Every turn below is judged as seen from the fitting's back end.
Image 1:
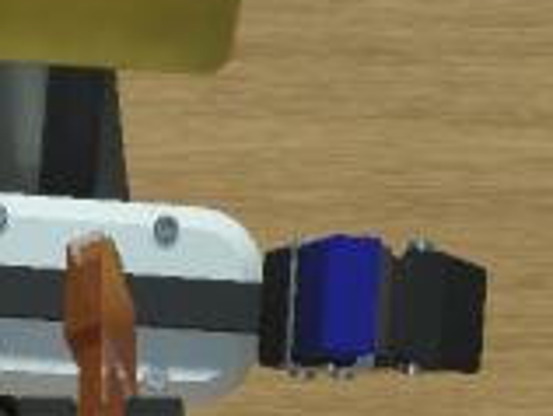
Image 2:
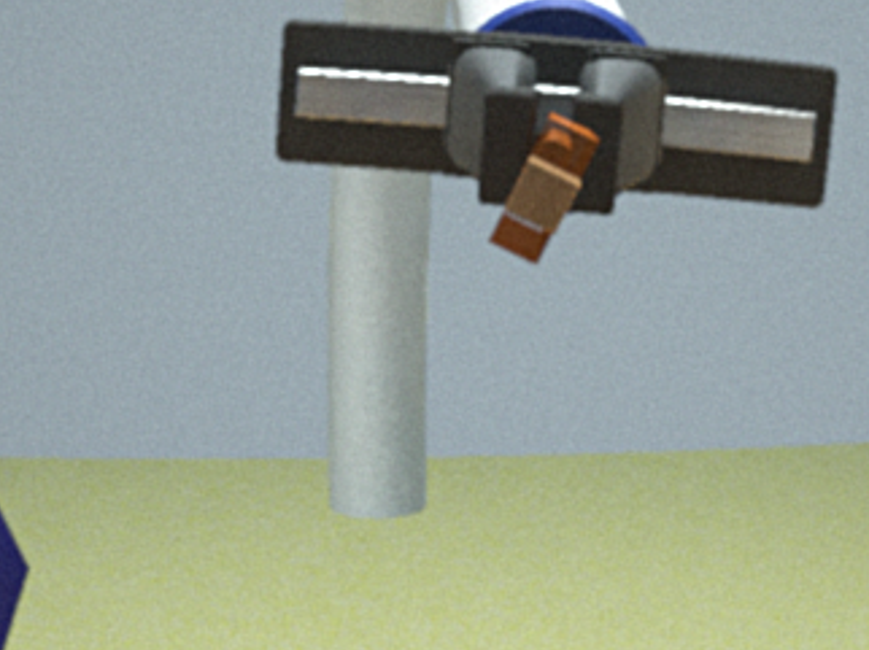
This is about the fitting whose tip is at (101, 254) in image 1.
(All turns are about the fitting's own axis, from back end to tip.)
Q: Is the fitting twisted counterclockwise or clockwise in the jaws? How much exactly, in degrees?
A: counterclockwise, 21°

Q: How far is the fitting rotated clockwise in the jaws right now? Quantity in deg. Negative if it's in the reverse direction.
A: -21

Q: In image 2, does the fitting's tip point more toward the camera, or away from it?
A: toward
